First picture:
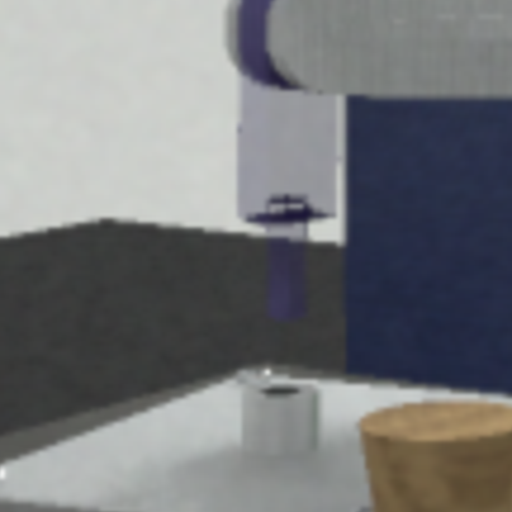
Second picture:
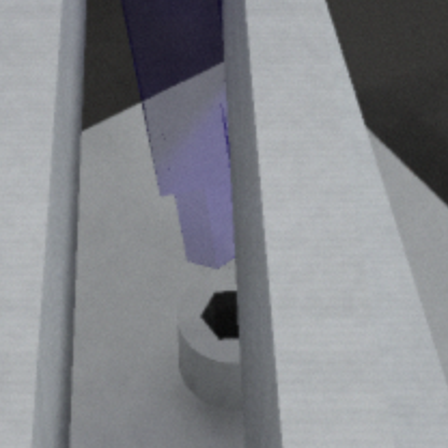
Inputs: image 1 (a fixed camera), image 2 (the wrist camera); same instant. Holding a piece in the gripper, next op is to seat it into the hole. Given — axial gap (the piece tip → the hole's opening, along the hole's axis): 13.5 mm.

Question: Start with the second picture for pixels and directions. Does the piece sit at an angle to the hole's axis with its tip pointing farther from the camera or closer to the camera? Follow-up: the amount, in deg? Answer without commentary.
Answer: Closer, 1°
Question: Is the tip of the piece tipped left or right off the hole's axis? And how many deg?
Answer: Right, 5°
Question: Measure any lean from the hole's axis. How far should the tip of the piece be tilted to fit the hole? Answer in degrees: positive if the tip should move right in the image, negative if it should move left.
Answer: -5°
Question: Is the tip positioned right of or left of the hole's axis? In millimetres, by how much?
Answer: Left, 2.2 mm
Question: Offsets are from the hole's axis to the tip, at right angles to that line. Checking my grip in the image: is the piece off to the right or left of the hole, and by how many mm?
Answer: Left, 2.2 mm
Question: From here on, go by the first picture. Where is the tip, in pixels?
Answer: (286, 314)
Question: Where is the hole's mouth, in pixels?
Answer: (280, 391)
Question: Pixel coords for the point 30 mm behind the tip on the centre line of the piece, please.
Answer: (288, 140)
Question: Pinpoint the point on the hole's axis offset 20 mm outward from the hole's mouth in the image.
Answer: (279, 274)
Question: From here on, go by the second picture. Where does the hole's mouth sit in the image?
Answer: (233, 314)
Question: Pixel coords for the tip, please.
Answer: (212, 244)
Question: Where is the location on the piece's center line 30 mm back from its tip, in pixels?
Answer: (179, 41)
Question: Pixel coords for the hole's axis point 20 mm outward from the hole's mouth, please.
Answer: (233, 203)
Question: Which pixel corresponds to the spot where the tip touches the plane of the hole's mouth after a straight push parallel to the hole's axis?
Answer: (214, 316)
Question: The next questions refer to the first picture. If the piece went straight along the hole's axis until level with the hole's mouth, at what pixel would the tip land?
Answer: (287, 393)
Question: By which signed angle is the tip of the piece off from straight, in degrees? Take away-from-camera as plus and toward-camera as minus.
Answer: +5°
